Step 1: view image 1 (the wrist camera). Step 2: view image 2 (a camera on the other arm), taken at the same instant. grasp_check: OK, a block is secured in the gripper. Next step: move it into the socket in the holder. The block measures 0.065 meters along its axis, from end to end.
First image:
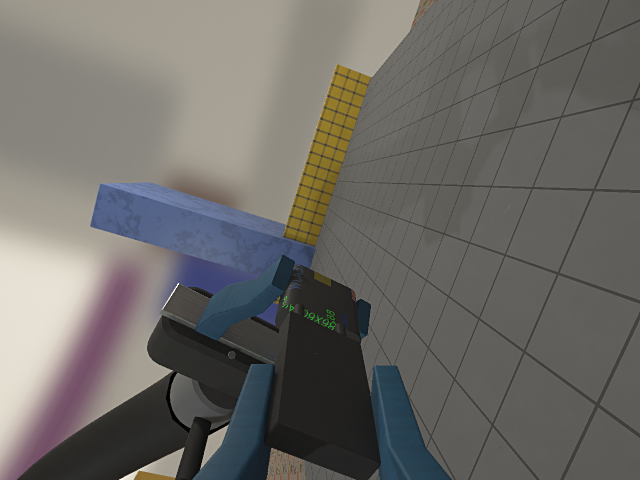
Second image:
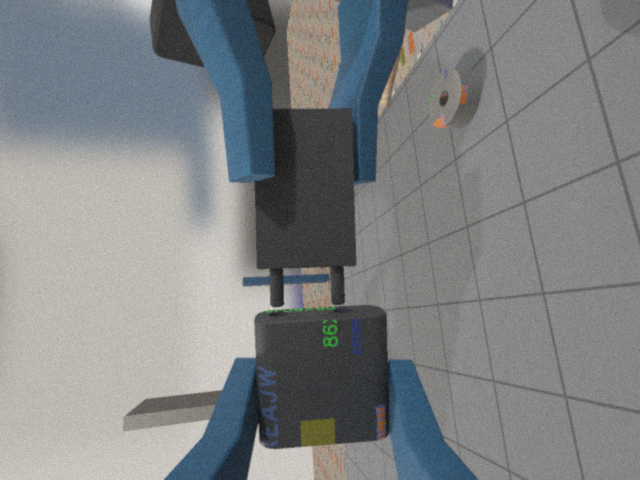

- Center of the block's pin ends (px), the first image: [319, 317]
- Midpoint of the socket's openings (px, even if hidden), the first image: [313, 328]
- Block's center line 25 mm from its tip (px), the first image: [321, 355]
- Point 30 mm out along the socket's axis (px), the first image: [310, 379]
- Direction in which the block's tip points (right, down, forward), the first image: [-0.02, -0.36, 0.93]
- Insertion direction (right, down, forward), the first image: [0.02, -0.41, 0.91]
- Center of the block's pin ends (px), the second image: [307, 305]
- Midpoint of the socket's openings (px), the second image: [310, 312]
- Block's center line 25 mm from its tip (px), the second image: [305, 230]
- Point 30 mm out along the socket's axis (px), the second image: [307, 216]
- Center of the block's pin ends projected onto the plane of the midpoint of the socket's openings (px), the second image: [307, 307]
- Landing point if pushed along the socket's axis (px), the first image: [319, 316]
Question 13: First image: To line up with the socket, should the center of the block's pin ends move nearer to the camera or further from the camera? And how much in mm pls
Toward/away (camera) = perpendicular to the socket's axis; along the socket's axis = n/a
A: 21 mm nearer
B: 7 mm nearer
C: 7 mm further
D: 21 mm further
C
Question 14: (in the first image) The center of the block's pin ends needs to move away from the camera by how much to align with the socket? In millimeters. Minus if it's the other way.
7
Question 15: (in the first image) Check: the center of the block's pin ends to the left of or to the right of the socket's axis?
Right
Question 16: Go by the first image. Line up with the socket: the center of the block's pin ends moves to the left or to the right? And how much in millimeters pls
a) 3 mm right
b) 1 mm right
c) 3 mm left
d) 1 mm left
c
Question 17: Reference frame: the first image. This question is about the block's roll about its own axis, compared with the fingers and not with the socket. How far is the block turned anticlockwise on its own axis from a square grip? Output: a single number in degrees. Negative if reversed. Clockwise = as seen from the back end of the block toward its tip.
-29
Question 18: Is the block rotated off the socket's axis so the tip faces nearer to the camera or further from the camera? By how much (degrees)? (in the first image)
3° further
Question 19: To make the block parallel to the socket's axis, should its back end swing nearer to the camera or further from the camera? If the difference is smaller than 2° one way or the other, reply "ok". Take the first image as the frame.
Further
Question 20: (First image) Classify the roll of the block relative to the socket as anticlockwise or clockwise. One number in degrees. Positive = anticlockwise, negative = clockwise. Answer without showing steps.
-1
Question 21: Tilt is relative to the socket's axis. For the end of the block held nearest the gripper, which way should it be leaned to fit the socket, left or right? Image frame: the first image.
left
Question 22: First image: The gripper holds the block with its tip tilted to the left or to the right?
The tip is tilted to the left.
